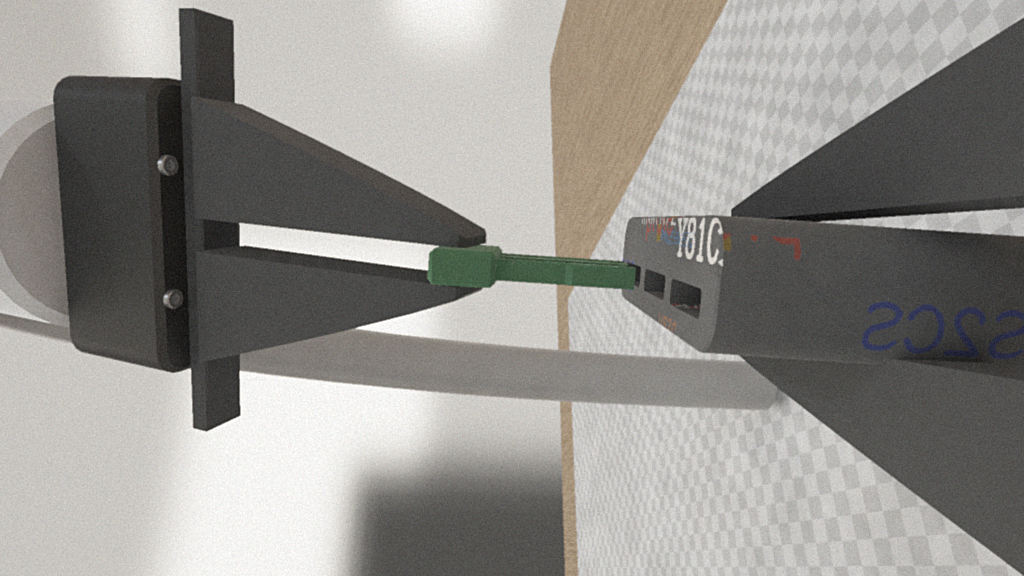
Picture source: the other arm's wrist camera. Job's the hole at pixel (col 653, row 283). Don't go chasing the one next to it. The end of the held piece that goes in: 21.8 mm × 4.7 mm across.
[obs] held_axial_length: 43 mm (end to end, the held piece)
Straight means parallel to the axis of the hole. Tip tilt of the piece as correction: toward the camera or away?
As correction, the tip should be tilted 2.3° away from the camera.
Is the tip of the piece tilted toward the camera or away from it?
toward
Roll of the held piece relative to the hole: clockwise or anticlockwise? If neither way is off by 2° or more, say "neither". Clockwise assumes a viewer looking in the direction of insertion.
neither
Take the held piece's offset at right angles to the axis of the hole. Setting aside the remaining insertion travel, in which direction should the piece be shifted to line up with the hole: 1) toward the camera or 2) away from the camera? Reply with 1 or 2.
2
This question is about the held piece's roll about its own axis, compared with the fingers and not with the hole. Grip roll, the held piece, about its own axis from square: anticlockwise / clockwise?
anticlockwise
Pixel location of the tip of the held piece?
(628, 274)
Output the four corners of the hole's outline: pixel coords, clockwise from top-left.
(645, 268), (665, 275), (663, 300), (643, 290)
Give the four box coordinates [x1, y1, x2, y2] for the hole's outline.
[643, 268, 665, 300]
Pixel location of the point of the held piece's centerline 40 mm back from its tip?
(450, 262)
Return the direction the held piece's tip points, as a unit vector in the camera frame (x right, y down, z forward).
[1.00, 0.07, -0.04]
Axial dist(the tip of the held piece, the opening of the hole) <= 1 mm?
no
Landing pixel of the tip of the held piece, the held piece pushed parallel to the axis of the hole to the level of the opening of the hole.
(676, 277)
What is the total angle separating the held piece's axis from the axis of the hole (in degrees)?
2.3°
